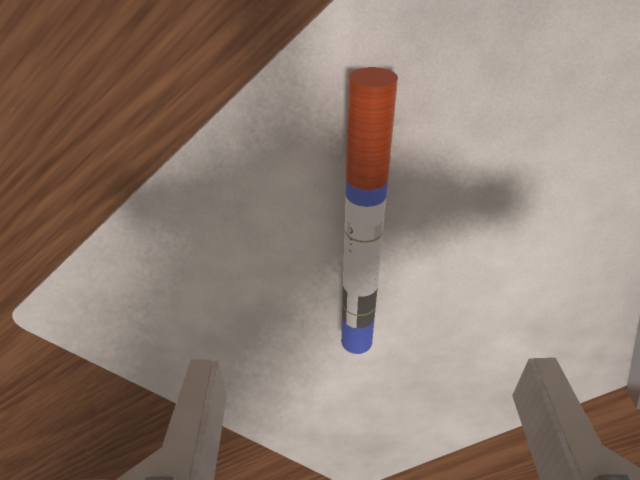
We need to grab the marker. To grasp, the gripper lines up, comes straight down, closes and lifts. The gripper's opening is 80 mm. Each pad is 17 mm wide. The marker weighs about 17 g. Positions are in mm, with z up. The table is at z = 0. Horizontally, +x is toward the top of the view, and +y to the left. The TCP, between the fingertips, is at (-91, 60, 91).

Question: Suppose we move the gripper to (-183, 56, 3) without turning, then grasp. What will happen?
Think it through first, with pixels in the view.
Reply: Open fingertips: (276, 335) and (429, 334)
Their height above the table: 3 mm
Way in: clear.
The fingers overlap it by 13 mm from their tips.
Width at the pads: 15 mm
Once gripped, the pads press on it head-on.
Weight: about 17 g
Center of mass: (363, 237), 68 mm horizontally from the middle of where it's gripped
The pads can hold that.
Answer: It's held firmly, and lifts cleanly.
